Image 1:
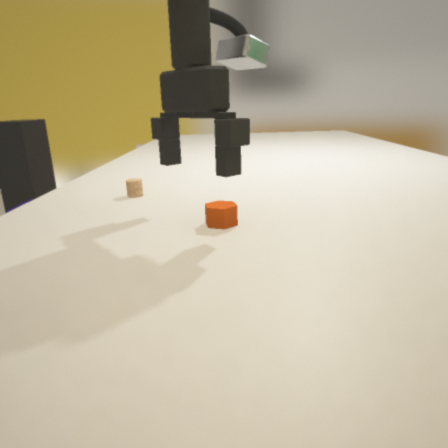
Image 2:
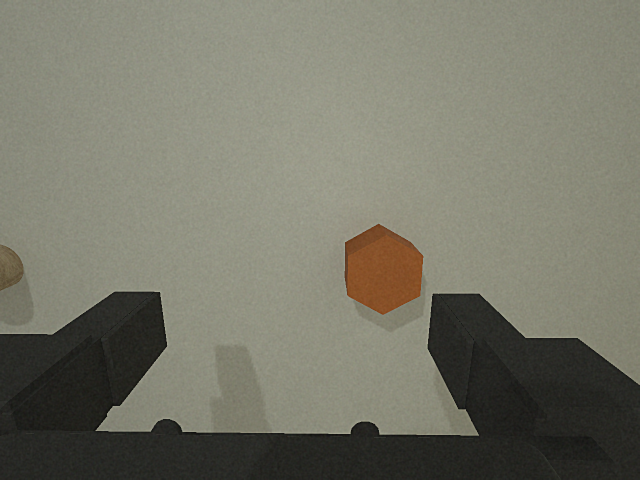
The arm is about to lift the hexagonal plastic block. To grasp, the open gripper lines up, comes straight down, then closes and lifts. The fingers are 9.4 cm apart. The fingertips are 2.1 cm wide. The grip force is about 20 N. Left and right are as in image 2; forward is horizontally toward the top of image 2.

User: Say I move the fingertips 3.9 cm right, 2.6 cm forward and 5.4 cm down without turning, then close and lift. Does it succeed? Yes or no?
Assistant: No

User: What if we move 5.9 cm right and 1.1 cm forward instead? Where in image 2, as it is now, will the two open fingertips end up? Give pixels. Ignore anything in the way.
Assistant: (330, 292) and (605, 293)

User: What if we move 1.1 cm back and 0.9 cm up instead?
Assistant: (156, 361) and (434, 363)

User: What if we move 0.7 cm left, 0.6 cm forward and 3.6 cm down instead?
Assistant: (183, 269) and (392, 270)

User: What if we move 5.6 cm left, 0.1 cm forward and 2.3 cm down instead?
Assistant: (57, 290) and (280, 291)

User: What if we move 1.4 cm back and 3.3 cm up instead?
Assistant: (114, 424) and (461, 427)

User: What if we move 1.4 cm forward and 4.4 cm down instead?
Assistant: (203, 246) and (403, 247)

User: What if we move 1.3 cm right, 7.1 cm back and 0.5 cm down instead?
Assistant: (220, 464) and (443, 467)

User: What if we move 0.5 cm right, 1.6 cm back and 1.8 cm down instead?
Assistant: (199, 332) and (425, 334)
